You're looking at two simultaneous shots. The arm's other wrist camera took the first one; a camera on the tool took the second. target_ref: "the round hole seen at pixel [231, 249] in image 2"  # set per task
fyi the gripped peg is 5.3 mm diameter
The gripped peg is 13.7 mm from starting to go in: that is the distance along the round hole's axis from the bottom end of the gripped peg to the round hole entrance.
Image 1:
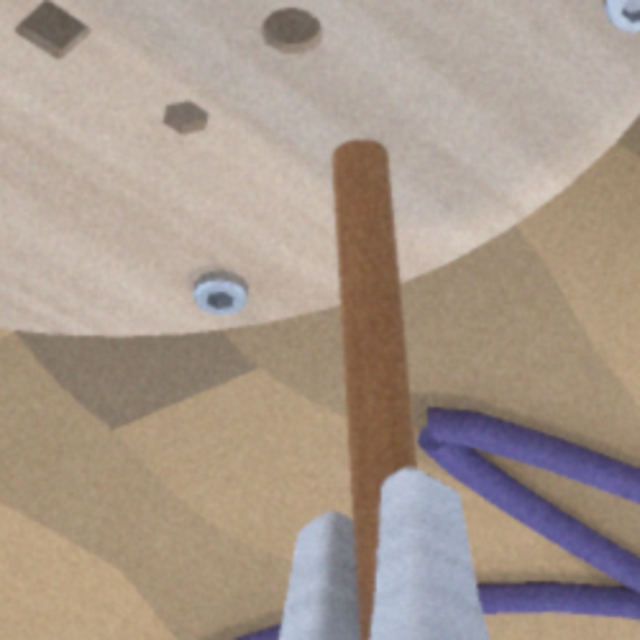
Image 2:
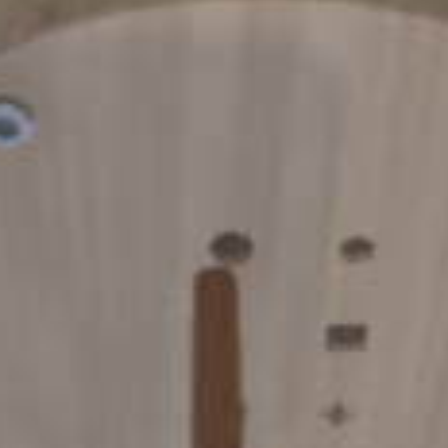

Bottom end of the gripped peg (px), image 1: (360, 158)
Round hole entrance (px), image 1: (291, 32)
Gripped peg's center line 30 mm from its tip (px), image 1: (381, 439)
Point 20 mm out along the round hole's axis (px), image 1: (285, 178)
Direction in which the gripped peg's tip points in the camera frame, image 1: [-0.07, -0.77, 0.63]
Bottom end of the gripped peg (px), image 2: (215, 283)
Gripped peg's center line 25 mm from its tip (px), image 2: (217, 443)
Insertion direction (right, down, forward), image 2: [0.00, -0.71, 0.71]
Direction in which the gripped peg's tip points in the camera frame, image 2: [-0.01, -0.64, 0.77]
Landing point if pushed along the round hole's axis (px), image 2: (216, 205)
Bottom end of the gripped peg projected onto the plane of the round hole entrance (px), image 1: (359, 60)

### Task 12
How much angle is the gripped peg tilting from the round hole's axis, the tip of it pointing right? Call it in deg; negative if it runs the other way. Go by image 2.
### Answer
-0.8

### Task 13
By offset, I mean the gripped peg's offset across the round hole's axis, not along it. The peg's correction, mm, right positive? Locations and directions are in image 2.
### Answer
2.0 mm

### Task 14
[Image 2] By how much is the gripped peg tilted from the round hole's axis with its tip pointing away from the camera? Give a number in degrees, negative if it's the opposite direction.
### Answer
5.1

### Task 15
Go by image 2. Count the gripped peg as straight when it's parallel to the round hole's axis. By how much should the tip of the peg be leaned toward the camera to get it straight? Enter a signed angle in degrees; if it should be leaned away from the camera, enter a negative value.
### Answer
5.1°

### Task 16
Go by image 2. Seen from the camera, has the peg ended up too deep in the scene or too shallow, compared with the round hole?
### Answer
Too shallow
